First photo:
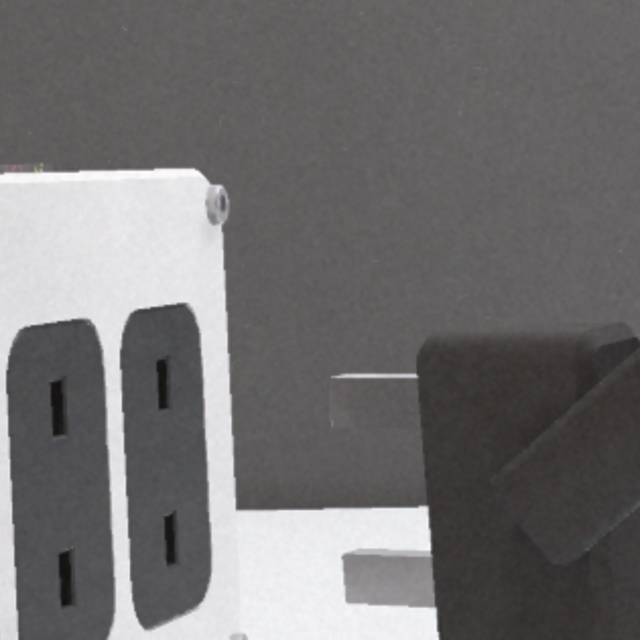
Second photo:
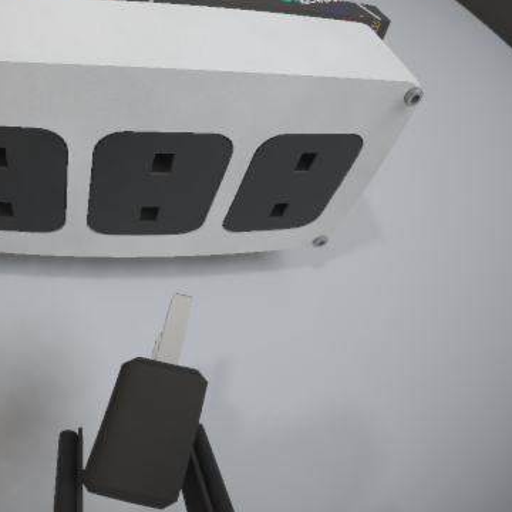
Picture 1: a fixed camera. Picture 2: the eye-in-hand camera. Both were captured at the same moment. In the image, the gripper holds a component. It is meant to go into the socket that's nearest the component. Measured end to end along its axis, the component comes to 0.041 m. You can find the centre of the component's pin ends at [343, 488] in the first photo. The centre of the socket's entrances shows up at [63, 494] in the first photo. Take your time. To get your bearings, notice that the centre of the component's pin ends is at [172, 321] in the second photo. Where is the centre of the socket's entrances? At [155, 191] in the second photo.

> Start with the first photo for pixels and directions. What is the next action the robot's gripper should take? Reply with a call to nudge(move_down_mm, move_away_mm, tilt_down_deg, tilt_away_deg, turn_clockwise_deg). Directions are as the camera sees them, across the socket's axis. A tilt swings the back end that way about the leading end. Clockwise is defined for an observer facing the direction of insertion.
nudge(0.0, 0.0, -2, 19, 3)
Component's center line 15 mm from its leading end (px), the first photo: [443, 490]
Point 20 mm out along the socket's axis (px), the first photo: [210, 491]
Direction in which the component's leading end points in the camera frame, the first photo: [-0.80, 0.06, 0.59]
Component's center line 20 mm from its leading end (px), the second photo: [149, 404]
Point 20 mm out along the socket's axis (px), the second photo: [164, 255]
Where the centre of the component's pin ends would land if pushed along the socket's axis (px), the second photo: [155, 191]
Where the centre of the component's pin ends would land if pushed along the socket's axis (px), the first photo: [63, 493]
